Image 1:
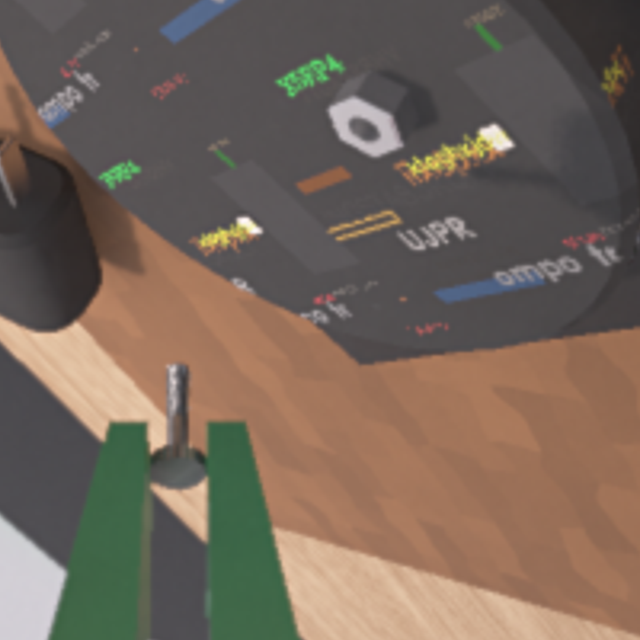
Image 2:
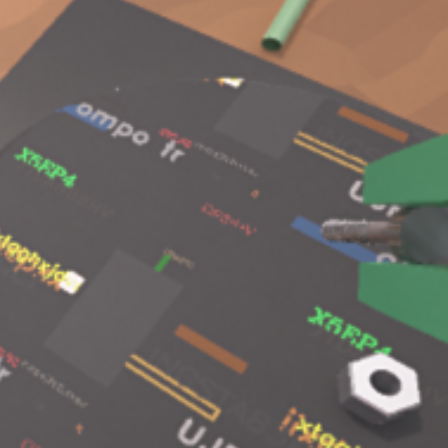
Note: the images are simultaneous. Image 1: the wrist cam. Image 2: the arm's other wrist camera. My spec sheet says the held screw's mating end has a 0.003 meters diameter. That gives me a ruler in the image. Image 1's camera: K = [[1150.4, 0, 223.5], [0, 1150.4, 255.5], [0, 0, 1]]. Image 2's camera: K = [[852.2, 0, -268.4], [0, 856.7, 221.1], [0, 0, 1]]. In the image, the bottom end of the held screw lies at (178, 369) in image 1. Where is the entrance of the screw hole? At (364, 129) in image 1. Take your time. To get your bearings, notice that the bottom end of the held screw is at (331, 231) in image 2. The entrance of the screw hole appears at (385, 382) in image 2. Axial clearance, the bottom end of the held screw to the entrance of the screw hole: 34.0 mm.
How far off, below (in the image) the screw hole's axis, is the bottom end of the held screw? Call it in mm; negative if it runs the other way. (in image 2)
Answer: -10.8

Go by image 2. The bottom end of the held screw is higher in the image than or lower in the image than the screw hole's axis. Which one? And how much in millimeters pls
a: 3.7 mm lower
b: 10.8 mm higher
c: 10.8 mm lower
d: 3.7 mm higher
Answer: b

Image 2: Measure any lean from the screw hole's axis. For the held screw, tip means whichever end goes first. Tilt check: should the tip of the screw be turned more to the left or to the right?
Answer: right

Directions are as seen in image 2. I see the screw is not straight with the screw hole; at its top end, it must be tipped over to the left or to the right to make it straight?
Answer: It must be tipped to the left.

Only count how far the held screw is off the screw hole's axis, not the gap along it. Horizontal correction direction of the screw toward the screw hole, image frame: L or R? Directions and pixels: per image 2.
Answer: R

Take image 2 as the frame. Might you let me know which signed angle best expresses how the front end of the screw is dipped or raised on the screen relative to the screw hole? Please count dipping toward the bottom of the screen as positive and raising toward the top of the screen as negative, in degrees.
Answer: -31°
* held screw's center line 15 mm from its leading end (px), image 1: (177, 465)
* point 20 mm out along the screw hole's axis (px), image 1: (291, 247)
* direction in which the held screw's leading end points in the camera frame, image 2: [-0.01, -0.01, 1.00]
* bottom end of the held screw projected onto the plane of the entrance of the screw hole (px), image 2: (253, 328)
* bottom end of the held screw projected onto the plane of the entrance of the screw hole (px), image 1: (298, 180)
